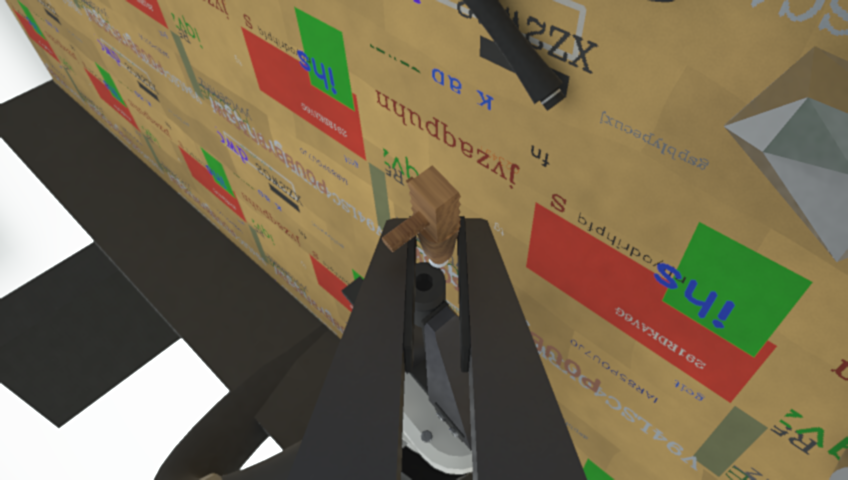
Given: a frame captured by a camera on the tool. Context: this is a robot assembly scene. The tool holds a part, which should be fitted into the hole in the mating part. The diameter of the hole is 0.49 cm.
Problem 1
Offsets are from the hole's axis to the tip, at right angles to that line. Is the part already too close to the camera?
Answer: No
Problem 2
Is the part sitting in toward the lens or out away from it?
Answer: out
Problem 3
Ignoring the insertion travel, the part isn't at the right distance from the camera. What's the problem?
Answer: It's too far from the camera.
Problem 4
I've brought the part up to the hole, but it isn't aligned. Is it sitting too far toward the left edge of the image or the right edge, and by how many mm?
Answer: The right edge, 4.1 mm
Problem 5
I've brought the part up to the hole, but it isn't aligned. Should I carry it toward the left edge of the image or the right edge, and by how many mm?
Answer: The left edge, 4.1 mm
